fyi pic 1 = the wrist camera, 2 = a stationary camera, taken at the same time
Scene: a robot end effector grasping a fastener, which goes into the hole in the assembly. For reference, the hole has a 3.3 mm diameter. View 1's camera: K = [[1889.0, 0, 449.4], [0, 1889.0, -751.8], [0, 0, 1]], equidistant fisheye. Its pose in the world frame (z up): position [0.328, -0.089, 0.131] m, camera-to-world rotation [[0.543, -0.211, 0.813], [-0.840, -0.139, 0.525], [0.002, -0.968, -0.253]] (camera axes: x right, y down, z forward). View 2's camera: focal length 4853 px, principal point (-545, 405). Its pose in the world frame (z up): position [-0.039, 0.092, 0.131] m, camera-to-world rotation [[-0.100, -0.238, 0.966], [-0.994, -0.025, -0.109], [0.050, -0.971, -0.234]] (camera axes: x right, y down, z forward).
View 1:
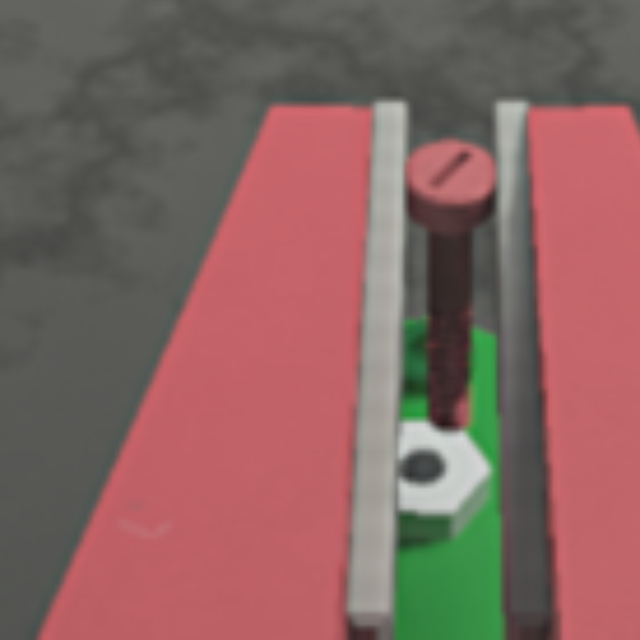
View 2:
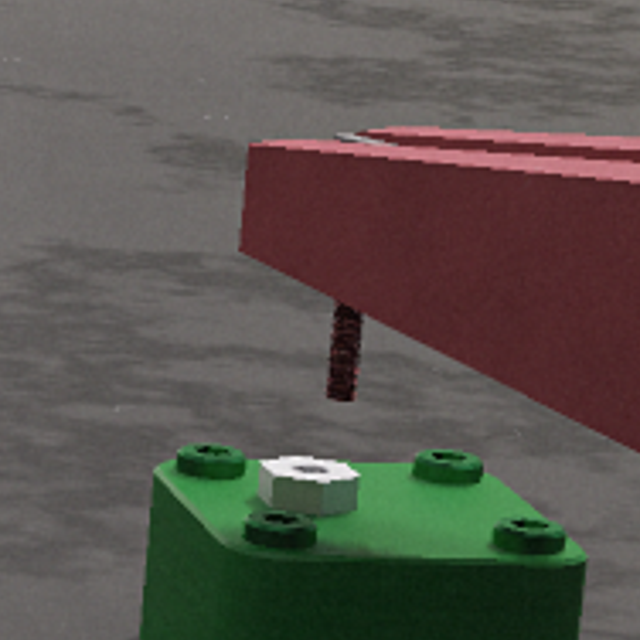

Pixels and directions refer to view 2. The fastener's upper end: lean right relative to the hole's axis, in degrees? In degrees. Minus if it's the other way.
0
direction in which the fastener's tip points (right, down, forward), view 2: [-0.05, 0.97, 0.23]
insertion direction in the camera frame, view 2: [-0.05, 0.97, 0.23]
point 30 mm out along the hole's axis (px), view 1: (417, 166)
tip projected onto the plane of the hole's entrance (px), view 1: (448, 480)
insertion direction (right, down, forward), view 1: [0.00, 0.97, 0.25]
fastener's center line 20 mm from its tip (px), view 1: (449, 215)
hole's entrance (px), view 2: (309, 468)
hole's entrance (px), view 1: (420, 466)
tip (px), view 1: (449, 419)
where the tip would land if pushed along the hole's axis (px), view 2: (333, 469)

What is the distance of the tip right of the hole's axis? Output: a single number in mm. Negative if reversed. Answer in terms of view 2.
2.2

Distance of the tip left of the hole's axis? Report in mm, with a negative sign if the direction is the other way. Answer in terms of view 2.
-2.2
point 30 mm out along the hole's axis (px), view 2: (338, 161)

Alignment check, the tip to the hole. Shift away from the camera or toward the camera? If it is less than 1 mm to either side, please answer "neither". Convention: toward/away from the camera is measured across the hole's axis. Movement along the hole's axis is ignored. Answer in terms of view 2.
neither

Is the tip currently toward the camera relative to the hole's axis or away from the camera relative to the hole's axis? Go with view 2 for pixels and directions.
away
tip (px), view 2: (340, 398)
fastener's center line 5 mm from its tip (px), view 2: (345, 347)
